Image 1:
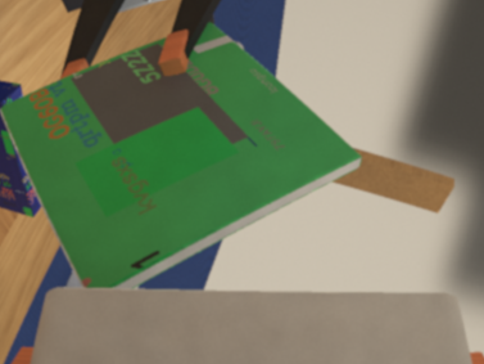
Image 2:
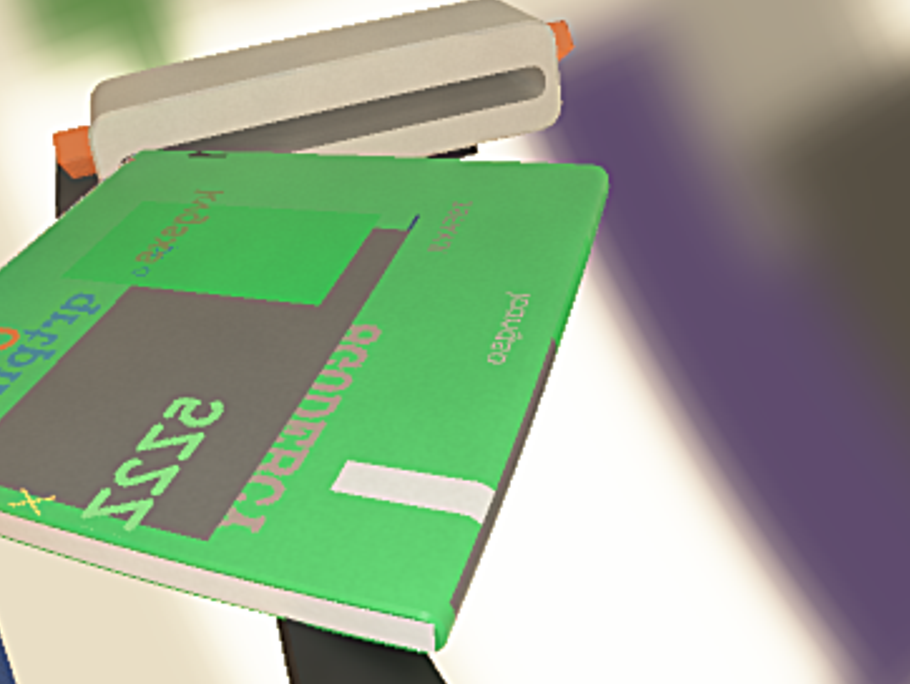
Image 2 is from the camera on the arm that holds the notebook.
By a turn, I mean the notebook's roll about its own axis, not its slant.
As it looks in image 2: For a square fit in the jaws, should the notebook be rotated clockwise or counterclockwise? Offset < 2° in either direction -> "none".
clockwise
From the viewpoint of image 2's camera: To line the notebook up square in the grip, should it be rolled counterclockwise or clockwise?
clockwise
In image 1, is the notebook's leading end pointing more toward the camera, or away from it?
toward
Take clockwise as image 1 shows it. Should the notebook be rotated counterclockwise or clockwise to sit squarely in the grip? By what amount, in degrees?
17.8° counterclockwise
